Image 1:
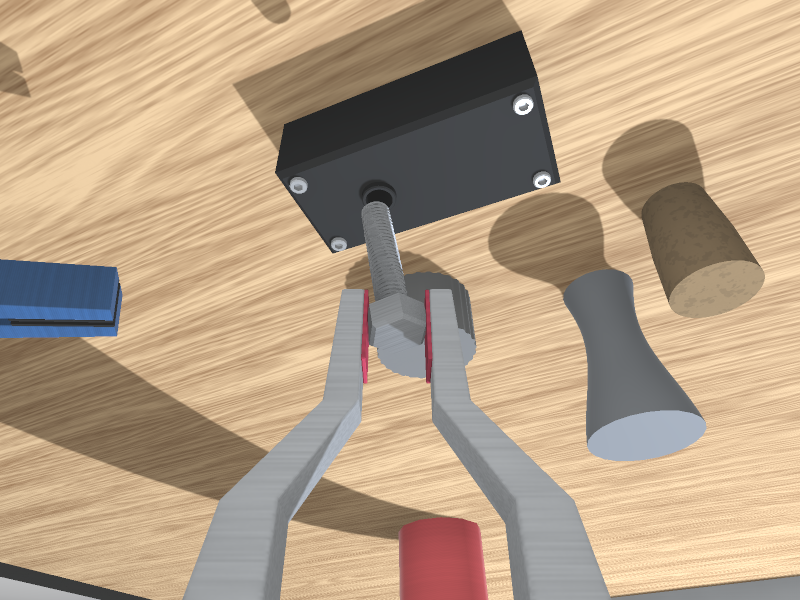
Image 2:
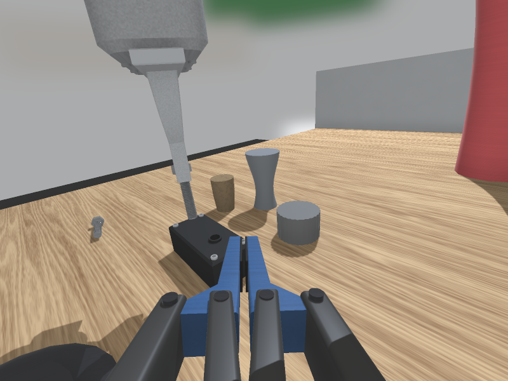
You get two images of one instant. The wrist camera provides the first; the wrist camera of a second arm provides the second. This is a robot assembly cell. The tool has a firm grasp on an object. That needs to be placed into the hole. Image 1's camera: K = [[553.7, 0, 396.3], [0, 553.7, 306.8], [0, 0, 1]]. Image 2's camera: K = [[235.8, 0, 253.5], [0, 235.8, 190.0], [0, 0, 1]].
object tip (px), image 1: (375, 212)
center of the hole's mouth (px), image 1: (379, 200)
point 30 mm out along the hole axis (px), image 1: (379, 269)
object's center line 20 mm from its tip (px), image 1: (385, 263)
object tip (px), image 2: (192, 217)
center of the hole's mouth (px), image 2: (214, 237)
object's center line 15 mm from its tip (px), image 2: (188, 199)
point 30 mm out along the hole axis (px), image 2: (209, 205)
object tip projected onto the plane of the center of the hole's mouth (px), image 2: (197, 241)
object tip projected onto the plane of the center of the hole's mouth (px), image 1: (375, 161)
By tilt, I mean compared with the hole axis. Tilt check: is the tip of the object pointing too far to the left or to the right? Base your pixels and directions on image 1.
left
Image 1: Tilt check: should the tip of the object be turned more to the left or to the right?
right
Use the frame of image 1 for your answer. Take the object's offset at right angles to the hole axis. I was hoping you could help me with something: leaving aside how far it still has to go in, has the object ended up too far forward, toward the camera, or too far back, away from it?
forward
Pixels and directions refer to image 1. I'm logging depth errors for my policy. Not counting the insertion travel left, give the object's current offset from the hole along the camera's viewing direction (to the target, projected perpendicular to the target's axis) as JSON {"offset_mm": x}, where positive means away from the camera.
{"offset_mm": -14.8}
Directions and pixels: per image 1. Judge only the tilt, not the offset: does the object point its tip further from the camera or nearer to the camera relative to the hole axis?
further
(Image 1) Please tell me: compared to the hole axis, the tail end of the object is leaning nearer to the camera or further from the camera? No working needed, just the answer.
nearer
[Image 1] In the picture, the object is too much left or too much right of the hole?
Too much left
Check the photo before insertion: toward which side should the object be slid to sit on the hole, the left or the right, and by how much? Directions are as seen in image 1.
The right, 1.1 mm
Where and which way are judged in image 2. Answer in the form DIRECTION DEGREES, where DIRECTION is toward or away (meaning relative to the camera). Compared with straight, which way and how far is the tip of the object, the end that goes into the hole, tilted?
toward 7
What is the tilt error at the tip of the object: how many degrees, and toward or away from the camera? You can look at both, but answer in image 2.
7° toward the camera
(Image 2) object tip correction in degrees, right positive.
-2
